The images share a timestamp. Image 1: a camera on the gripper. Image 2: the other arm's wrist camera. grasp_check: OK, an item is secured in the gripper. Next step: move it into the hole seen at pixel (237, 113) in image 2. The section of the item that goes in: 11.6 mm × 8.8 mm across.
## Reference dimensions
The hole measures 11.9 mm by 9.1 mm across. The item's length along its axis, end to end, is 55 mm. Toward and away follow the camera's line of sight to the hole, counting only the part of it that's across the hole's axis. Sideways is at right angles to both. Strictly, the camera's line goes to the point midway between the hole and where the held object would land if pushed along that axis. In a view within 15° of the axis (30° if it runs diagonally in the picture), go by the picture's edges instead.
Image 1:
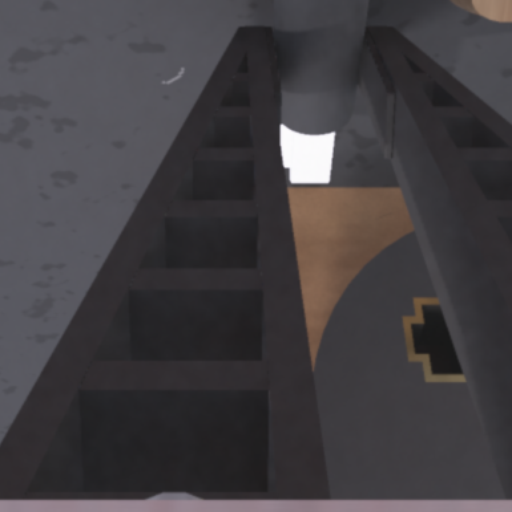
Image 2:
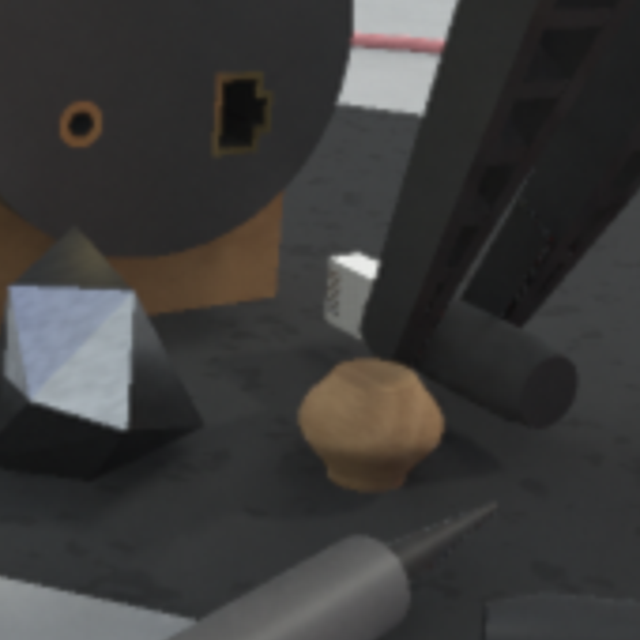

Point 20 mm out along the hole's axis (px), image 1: (469, 276)

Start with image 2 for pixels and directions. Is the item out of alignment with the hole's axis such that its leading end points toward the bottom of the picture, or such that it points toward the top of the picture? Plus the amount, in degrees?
1° down

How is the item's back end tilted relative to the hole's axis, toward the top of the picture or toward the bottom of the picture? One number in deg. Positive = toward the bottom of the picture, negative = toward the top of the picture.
-1

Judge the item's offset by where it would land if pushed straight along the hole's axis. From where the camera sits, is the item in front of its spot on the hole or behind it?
behind
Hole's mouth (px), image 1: (447, 338)
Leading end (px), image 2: (341, 286)
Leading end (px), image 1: (307, 155)
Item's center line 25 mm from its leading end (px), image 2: (428, 330)
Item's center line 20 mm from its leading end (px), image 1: (313, 85)
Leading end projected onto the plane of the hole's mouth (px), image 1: (306, 173)
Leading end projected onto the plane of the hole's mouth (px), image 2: (324, 277)

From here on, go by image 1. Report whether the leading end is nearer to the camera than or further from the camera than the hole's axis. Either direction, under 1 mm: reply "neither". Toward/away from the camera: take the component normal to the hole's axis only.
Further

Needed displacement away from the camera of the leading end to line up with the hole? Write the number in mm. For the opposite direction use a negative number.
-24.7
